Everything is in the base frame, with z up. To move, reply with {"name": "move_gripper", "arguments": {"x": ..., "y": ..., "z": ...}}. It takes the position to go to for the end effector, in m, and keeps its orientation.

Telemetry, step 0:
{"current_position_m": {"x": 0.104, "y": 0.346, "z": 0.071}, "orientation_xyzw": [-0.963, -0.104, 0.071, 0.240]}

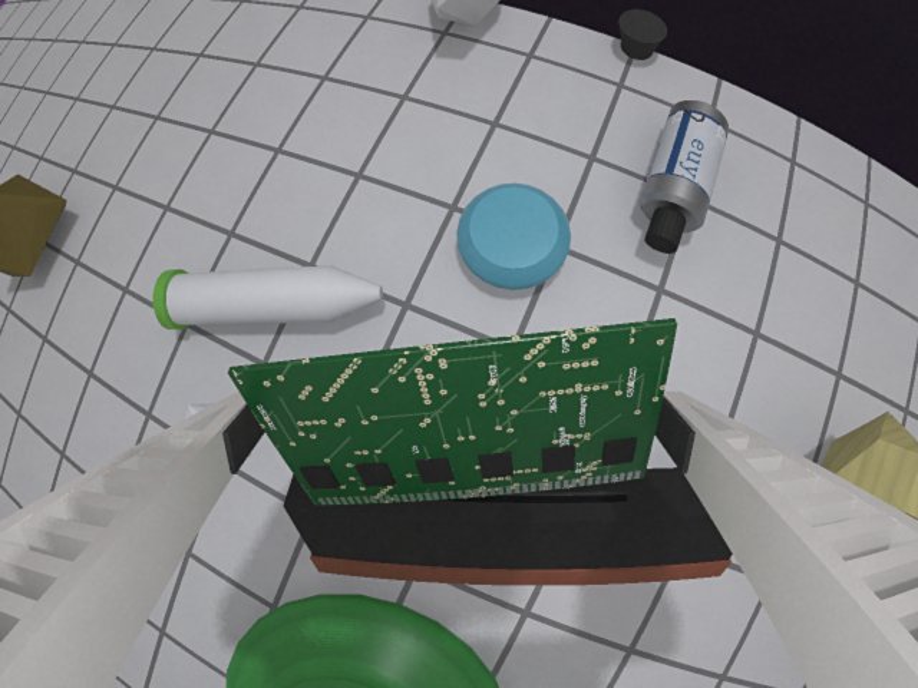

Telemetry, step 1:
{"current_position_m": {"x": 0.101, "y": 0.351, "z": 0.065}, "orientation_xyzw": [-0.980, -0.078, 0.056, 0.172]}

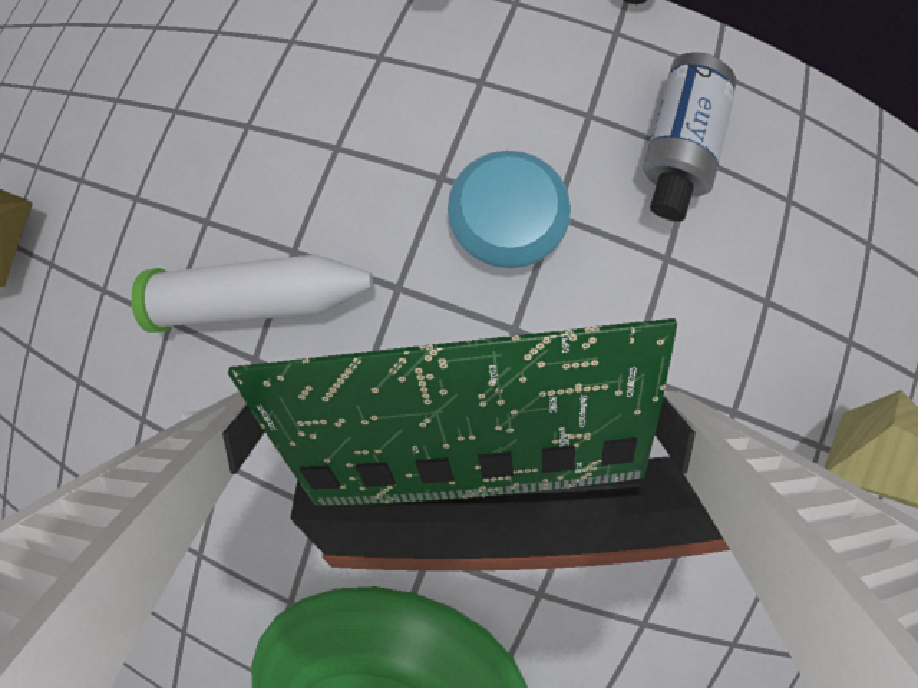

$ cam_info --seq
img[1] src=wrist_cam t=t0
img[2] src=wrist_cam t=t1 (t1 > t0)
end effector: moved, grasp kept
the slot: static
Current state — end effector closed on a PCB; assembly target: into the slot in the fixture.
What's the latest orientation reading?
[-0.980, -0.078, 0.056, 0.172]

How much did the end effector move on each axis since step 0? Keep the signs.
{"x": -0.003, "y": 0.005, "z": -0.006}

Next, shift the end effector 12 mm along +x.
{"name": "move_gripper", "arguments": {"x": 0.113, "y": 0.351, "z": 0.065}}
